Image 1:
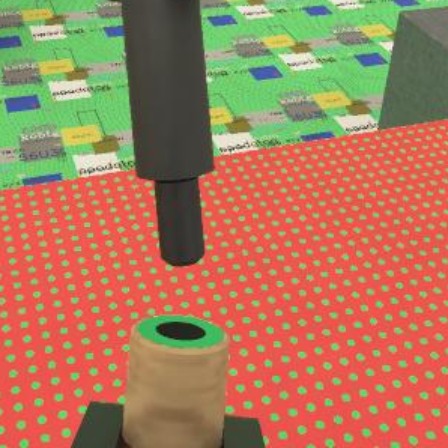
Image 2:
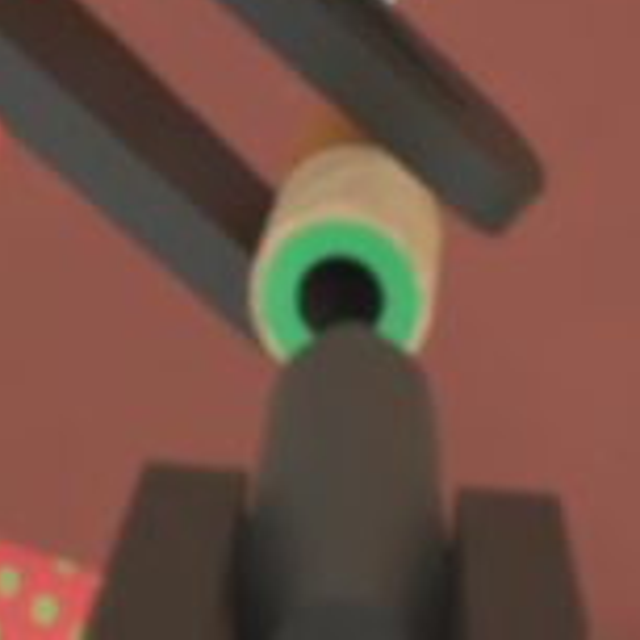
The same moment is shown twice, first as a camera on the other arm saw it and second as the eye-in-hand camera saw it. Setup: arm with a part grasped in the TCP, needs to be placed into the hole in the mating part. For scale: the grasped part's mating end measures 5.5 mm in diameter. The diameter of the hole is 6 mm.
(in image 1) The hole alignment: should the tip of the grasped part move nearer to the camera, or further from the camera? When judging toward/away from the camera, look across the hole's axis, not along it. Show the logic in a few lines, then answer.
Image 1: tip at (183, 261), hole at (180, 331)
Image 2: tip at (353, 366), hole at (340, 299)
Let g be the gap along the axis, d the offset away from image 1's camera, and s the offset to the right in image 1
s ≈ -0.4 mm
In image 1 it looks 7.8 mm out along the axis: 0.94 g + 0.33 d = 7.8
In image 2 it looks 1.7 mm across the axis (right is positive): 0.87 d - 0.49 s = 1.7
Solving: g = 7.7 mm, d = 1.7 mm
Answer: Nearer

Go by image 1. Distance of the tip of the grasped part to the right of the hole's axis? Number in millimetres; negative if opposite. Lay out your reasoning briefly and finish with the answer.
Tip at (183, 261), hole at (180, 331)
Gap along the axis ≈ 7.7 mm
Pushed straight in, it lands at (178, 325)
Its miss has a component of 3.1 px to the left
Scale that way ≈ 8.32 px/mm
Offset = 3.1 / 8.32 = 0.4 mm
Answer: -0.4

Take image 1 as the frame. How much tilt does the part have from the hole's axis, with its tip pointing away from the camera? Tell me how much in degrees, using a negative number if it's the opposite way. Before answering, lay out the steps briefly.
If it were straight, the part would be seen about 75° from end-on
It's seen about 72° from end-on
Its rear end leans 75 - 72 = 3° nearer to the camera, so its tip points further from the camera
Answer: 3

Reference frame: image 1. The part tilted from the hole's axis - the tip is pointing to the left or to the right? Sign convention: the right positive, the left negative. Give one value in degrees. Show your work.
Tip at (183, 261)
30 mm back along its center line: (161, 16)
If it were straight, that would be at (204, 16)
The difference has a component of 42.0 px to the left
At about 8.09 px/mm, that's 42.0 / 8.09 = 5.2 mm
Its rear end leans asin(5.2 / 30) = 10° that way, so its tip points to the right
Answer: 10
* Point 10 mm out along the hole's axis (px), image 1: (187, 246)
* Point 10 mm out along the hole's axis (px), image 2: (324, 367)
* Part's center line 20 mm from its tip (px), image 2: (348, 469)
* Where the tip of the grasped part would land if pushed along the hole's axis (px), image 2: (363, 314)
